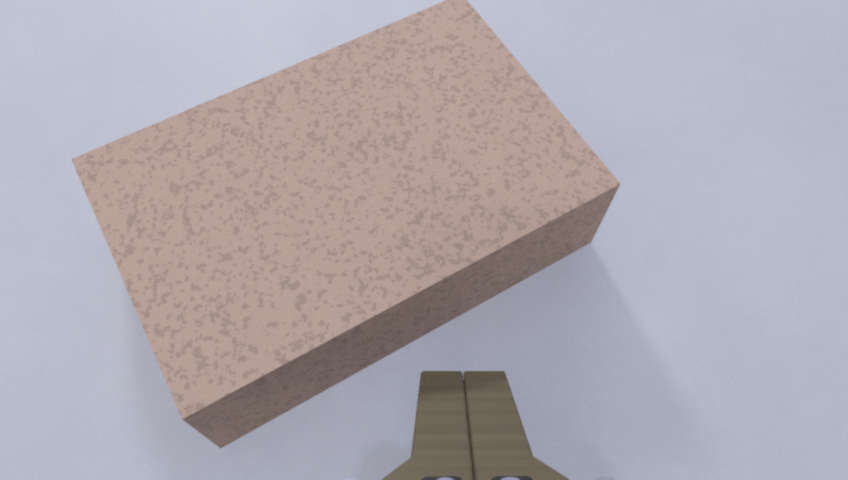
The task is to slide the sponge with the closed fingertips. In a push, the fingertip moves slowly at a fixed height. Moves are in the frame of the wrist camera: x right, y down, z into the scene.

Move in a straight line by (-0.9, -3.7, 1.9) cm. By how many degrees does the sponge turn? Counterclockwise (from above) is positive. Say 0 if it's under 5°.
14

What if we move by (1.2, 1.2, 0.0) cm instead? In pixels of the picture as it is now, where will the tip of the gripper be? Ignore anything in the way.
(521, 458)

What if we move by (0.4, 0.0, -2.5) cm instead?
(494, 434)
